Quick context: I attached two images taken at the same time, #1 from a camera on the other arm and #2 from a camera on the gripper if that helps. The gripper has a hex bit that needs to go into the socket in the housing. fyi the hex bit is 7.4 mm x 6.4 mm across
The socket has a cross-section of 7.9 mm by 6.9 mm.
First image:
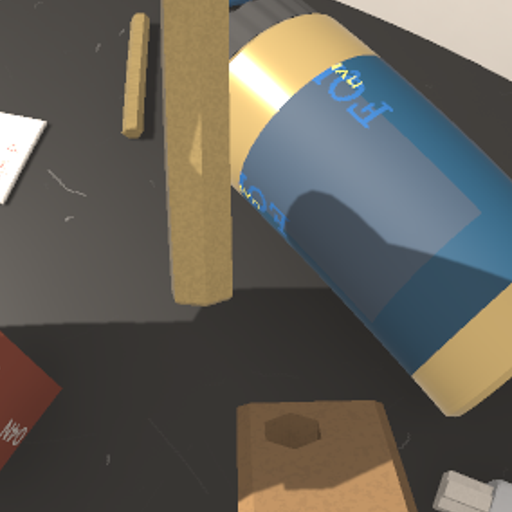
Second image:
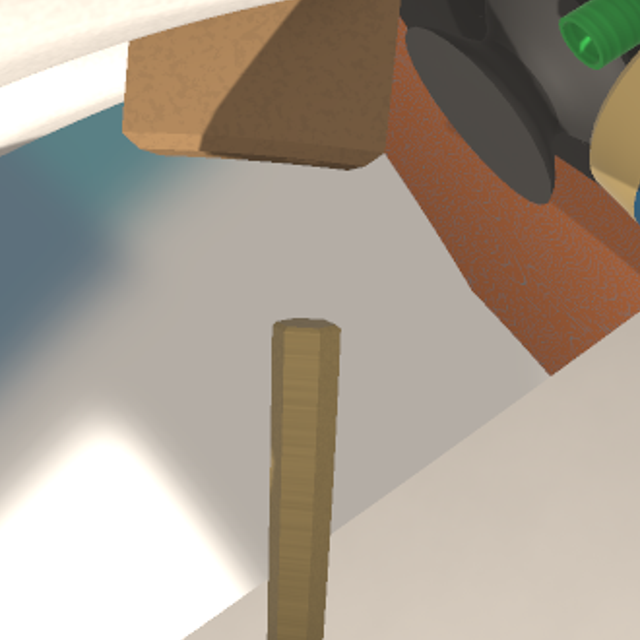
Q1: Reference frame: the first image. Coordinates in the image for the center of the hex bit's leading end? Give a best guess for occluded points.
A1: (201, 297)
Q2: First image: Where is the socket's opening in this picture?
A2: (292, 430)
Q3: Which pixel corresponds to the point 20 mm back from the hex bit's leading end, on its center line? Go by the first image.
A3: (195, 118)
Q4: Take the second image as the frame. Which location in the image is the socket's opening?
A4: (304, 161)
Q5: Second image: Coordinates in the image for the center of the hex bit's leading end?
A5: (306, 322)
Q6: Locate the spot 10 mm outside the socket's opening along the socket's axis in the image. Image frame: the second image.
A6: (295, 243)
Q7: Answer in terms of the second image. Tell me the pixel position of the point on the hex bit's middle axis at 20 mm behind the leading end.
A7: (300, 493)
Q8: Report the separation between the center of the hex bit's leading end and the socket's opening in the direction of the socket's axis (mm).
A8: 17.7
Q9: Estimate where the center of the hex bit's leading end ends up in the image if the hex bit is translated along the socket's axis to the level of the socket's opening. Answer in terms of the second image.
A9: (323, 159)
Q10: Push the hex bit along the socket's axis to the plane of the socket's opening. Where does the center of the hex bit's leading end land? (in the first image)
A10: (209, 425)
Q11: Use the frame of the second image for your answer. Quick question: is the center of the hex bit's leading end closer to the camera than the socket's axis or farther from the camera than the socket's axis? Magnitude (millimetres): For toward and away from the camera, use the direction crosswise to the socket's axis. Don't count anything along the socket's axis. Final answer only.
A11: 10.3 mm closer
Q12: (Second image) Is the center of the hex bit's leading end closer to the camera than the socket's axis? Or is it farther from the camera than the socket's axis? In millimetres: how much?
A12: 10.3 mm closer
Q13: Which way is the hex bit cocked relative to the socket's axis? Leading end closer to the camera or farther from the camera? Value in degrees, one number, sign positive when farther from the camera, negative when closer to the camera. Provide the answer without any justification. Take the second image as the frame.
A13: 0
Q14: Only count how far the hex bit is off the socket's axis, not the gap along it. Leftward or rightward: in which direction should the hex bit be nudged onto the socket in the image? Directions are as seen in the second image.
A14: Leftward
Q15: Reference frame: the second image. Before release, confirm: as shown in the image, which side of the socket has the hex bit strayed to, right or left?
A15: Right
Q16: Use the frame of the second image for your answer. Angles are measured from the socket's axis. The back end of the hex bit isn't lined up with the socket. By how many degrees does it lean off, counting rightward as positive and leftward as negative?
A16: +5°
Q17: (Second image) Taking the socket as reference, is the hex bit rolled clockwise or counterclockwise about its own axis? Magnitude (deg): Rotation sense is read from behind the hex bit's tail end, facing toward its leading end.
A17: 11 degrees counterclockwise
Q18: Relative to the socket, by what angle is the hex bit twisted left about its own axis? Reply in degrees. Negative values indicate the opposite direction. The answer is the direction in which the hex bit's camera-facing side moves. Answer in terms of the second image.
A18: 11
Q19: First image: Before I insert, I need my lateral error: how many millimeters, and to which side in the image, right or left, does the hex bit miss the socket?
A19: 10.4 mm, left
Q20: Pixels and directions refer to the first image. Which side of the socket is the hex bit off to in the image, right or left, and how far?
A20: Left, 10.4 mm
